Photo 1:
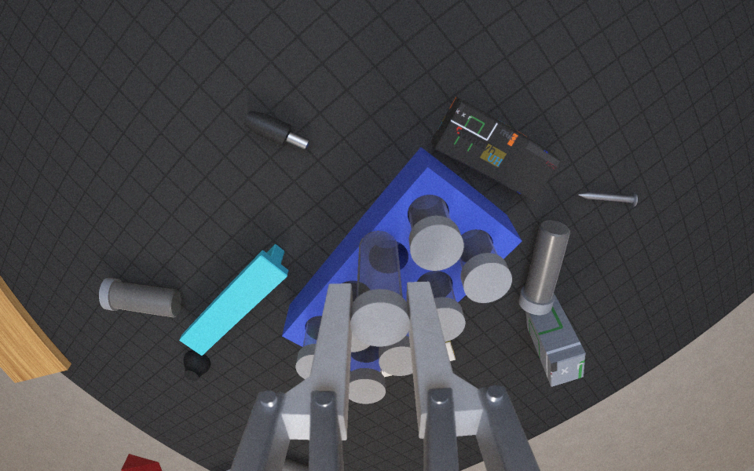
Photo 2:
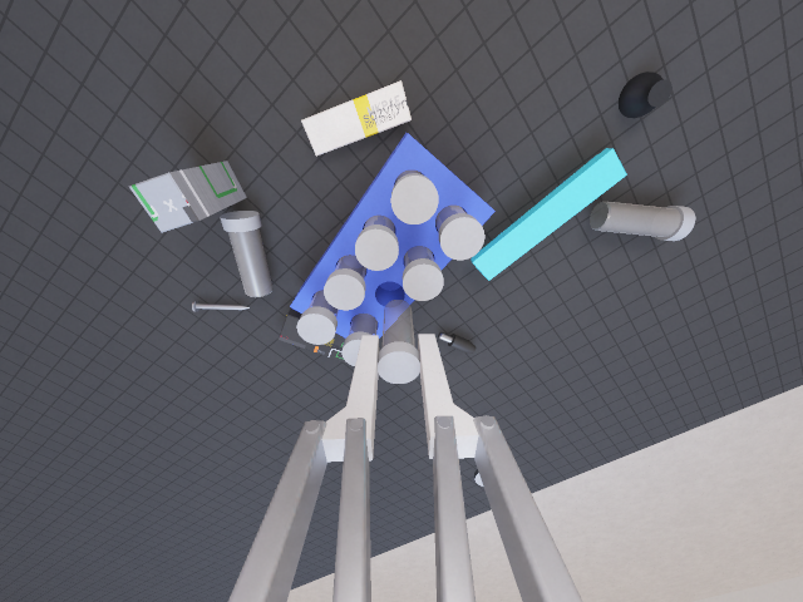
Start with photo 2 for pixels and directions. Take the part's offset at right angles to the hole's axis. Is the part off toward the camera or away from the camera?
away from the camera
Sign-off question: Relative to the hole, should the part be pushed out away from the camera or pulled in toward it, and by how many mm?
In toward the camera, 8.6 mm
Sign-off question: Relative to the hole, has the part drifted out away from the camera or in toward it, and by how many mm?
Out away from the camera, 8.6 mm
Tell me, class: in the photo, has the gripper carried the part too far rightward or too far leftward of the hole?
It has carried it too far rightward.
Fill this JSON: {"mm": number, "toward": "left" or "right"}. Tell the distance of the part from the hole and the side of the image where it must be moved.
{"mm": 4.8, "toward": "left"}
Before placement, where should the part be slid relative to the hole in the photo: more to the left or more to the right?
It should be slid more to the left.
